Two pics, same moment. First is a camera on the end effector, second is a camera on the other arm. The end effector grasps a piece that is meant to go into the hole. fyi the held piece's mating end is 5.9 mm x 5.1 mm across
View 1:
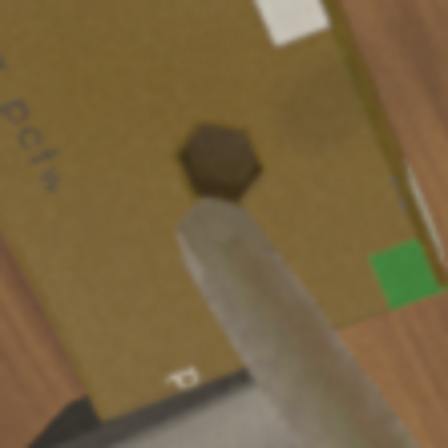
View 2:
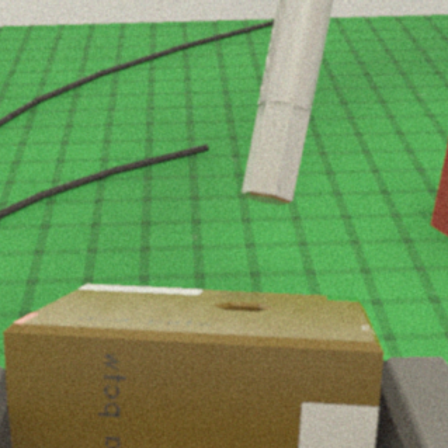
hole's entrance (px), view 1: (220, 164)
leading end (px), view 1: (214, 235)
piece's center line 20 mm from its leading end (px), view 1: (278, 329)
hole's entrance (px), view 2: (243, 306)
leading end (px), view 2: (266, 200)
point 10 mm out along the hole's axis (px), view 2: (247, 221)
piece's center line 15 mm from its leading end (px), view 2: (293, 63)
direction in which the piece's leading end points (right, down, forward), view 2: [-0.19, 0.97, 0.15]
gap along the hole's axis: 12.4 mm
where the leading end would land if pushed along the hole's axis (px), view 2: (260, 308)
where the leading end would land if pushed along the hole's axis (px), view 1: (220, 196)

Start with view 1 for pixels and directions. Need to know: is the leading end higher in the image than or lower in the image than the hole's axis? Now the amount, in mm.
2.3 mm lower

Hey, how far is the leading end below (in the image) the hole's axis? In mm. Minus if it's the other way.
2.3

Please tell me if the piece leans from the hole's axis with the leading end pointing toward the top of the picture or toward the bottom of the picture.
up

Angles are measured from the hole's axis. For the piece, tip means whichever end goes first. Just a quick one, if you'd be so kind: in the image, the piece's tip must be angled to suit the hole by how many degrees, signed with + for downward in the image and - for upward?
+4°

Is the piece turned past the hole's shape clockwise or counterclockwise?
clockwise

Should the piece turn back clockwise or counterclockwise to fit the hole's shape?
counterclockwise

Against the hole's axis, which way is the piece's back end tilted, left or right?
right

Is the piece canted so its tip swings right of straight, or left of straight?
Left

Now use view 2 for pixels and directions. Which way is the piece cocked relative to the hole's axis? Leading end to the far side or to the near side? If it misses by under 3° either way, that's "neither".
near side

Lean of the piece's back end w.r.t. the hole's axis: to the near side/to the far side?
far side

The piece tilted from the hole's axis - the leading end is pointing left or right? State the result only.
left

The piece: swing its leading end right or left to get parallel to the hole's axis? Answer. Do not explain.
right

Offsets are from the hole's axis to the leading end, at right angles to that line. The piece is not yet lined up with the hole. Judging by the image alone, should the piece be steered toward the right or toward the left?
Toward the left

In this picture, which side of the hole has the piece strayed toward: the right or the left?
It has strayed toward the right.
